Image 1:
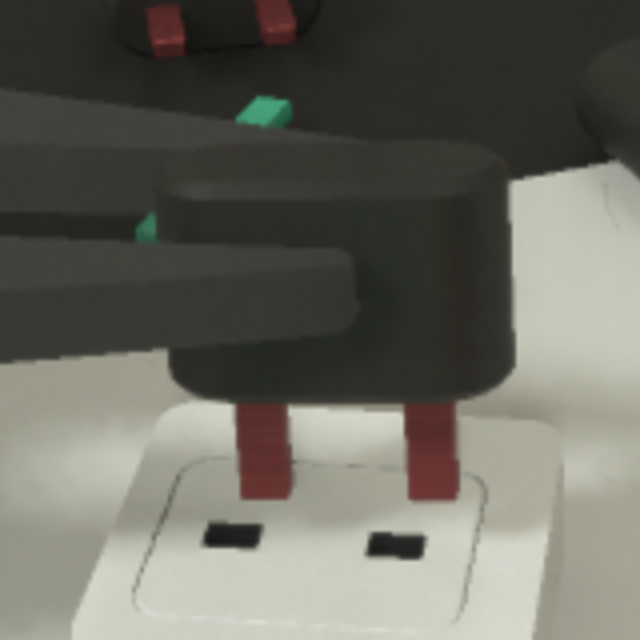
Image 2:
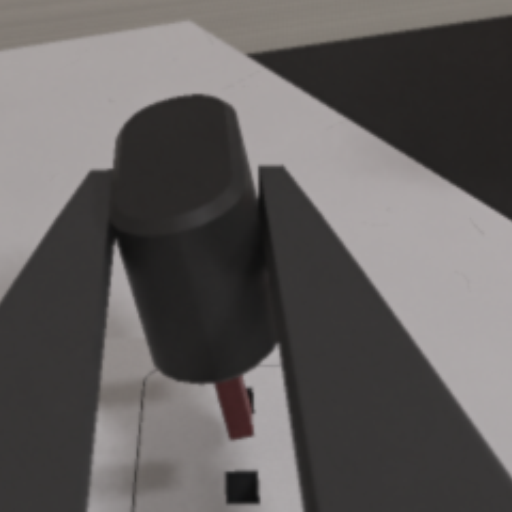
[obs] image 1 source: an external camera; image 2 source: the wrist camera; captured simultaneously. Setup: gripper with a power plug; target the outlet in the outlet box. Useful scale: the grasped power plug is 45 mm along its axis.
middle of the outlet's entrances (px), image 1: [314, 540]
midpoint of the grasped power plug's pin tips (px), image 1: [350, 496]
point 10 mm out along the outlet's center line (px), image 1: [309, 480]
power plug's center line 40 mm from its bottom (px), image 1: [331, 203]
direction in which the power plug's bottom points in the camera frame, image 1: [0.04, 0.94, 0.34]
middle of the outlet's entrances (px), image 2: [240, 441]
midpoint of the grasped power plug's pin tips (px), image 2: [237, 383]
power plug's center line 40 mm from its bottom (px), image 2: [181, 180]
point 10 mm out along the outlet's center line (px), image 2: [239, 390]
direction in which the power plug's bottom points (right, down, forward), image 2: [0.23, 0.91, 0.33]
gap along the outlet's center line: 7.6 mm
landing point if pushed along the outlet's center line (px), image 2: [238, 421]
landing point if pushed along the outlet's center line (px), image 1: [353, 542]

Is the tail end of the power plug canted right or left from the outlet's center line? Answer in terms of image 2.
left

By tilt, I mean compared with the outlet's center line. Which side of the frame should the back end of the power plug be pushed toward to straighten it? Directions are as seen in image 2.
Right

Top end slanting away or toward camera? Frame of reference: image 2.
toward

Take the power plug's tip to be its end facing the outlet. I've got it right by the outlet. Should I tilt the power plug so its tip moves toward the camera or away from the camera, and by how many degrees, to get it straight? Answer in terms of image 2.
Tip toward the camera, 3°

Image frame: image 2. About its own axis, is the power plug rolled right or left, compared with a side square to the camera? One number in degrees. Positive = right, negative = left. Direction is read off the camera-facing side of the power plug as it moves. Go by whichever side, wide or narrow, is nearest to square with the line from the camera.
-7

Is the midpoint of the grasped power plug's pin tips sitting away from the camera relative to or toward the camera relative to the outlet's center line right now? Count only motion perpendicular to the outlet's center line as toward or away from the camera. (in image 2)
away

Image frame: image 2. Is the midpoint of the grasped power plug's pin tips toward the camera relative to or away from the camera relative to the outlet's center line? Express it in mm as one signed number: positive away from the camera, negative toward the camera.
5.3
